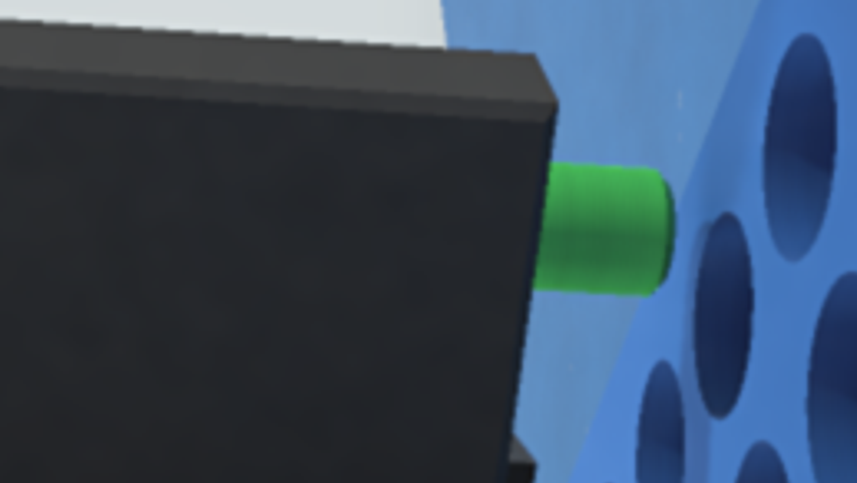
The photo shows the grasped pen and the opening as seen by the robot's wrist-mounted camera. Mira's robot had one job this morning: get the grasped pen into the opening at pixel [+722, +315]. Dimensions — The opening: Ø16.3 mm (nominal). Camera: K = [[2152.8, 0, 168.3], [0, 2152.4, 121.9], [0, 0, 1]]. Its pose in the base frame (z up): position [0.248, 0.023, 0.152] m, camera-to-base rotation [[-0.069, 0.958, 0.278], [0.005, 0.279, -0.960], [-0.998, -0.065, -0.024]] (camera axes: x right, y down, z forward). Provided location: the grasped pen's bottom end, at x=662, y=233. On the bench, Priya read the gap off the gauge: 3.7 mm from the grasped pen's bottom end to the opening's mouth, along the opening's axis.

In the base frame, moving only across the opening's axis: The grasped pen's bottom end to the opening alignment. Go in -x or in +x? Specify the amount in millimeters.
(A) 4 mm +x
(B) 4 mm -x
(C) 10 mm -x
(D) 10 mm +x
A
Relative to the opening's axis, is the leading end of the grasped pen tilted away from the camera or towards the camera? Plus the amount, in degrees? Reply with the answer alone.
0 degrees
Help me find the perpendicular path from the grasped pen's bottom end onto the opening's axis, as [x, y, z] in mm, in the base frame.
[4.2, 6.8, 0.0]
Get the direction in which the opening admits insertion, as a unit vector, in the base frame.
[0.00, 0.00, -1.00]
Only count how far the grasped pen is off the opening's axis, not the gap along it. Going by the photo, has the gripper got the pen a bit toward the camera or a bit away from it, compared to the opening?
A bit away from the camera, 5 mm.
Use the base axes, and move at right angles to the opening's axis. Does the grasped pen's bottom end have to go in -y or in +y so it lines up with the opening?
+y
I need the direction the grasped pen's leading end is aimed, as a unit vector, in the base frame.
[0.00, -0.01, -1.00]
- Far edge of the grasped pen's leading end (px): x=648, y=233
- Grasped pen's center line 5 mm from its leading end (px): x=600, y=229
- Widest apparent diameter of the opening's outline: 209 px
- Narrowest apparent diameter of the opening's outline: 60 px
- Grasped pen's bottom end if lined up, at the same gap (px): x=674, y=312
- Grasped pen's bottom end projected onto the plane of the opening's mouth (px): x=708, y=236
